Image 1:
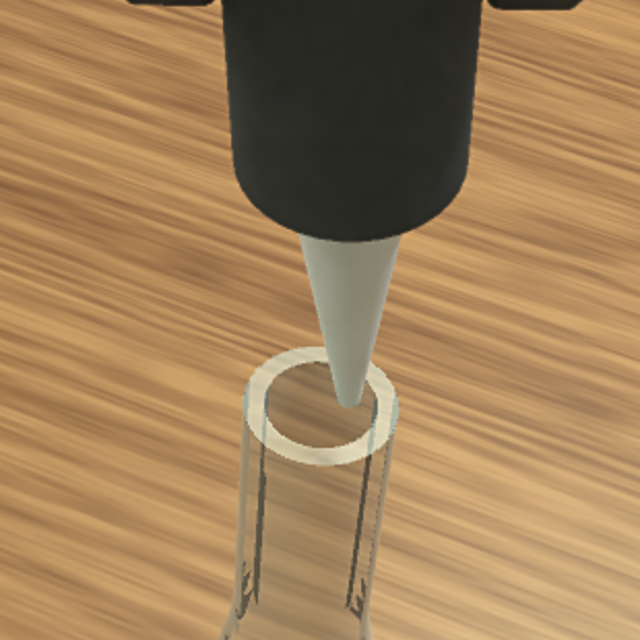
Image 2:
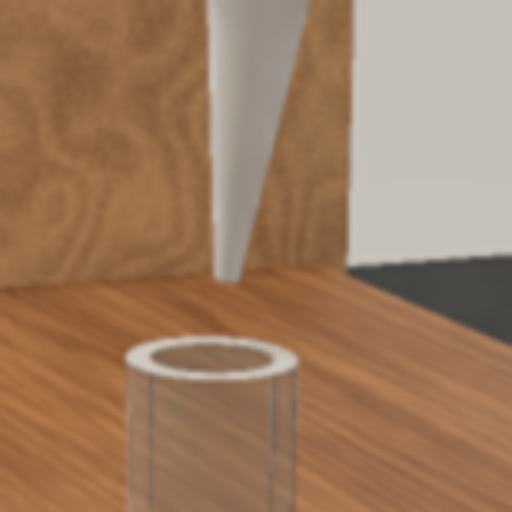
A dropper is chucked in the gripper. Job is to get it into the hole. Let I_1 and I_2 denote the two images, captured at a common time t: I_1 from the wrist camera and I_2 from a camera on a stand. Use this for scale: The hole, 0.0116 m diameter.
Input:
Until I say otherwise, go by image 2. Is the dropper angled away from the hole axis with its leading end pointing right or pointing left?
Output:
left
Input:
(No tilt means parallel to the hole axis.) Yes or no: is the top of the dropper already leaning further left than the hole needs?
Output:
no
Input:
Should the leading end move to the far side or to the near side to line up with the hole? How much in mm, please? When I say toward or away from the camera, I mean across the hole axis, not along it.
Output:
4.9 mm to the near side
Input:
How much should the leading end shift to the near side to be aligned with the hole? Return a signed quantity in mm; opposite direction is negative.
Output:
4.9
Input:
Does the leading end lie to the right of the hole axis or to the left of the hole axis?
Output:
right
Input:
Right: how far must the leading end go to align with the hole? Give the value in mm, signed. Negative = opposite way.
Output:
-1.3
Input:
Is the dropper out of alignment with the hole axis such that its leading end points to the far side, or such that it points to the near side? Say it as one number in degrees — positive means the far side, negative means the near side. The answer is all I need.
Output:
-1
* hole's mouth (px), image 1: (321, 404)
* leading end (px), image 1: (349, 398)
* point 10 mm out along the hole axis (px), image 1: (328, 336)
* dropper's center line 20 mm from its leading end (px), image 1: (350, 263)
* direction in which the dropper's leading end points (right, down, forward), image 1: [-0.03, 0.64, 0.77]
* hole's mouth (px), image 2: (212, 357)
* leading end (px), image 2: (226, 279)
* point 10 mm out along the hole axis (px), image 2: (212, 249)
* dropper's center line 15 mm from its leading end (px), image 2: (245, 115)
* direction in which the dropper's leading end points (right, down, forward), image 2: [-0.15, 0.91, 0.40]
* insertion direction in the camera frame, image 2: [-0.04, 0.91, 0.42]
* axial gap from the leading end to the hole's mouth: 6.3 mm
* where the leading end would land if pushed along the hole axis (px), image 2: (226, 345)
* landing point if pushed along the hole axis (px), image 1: (344, 439)
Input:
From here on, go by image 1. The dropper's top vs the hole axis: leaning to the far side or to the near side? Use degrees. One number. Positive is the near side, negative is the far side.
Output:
5
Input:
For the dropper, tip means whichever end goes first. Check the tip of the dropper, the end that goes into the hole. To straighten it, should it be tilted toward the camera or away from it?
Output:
Toward the camera
